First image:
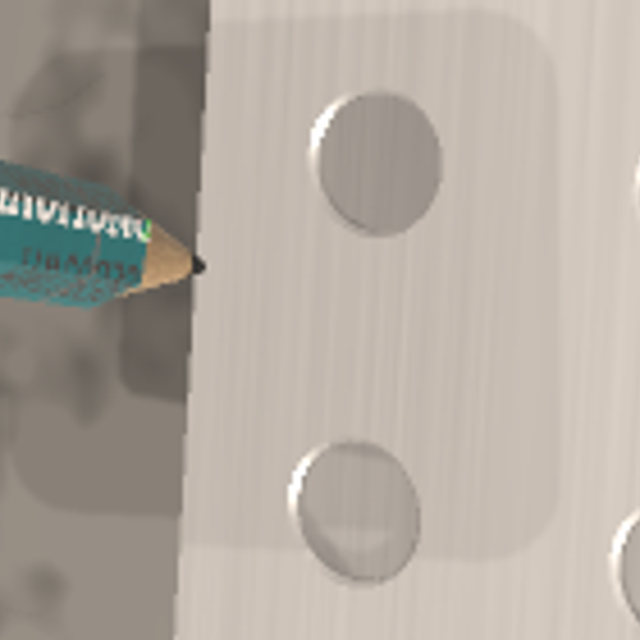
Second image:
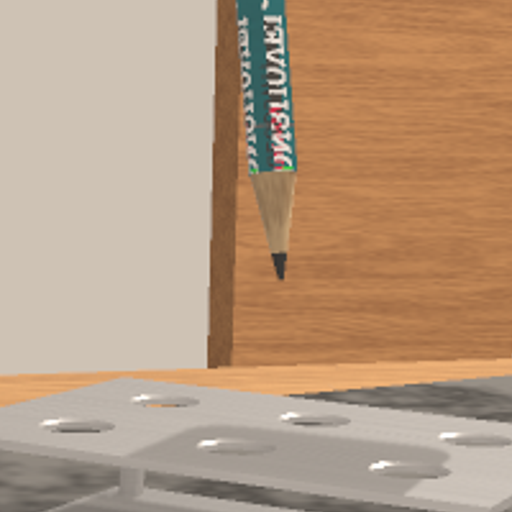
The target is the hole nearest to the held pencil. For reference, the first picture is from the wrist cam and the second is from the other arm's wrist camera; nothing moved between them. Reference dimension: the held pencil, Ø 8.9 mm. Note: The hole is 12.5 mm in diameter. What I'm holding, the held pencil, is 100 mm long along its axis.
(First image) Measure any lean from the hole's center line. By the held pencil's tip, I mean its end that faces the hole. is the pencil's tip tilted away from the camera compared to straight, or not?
yes
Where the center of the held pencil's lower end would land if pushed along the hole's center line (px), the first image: [375, 240]
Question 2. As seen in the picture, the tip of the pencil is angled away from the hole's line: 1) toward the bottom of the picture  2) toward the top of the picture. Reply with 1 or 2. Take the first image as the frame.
1
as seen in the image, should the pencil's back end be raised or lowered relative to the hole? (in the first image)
it should be lowered.
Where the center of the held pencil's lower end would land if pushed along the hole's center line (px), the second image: [274, 451]
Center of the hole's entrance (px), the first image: [374, 162]
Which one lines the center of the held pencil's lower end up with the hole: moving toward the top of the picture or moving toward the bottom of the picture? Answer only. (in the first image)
Up
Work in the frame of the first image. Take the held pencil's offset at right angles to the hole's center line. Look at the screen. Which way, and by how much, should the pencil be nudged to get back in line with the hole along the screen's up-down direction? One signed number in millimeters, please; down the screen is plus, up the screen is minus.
-6.9 mm
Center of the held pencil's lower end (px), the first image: [201, 266]
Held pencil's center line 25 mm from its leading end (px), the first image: [45, 237]
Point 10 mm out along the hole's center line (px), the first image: [318, 167]
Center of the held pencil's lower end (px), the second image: [281, 279]
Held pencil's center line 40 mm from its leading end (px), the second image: [262, 32]
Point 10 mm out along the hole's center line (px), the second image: [238, 388]
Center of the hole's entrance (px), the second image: [236, 446]
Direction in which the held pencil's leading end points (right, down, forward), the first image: [0.39, 0.17, 0.90]
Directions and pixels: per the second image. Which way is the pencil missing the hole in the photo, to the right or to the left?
It's missing it to the right.
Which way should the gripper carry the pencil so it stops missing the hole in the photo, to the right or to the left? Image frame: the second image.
It should carry it to the left.
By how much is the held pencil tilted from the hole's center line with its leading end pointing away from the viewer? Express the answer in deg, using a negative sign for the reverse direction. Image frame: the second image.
-10.2
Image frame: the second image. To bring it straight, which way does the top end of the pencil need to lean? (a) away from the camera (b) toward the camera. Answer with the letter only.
b
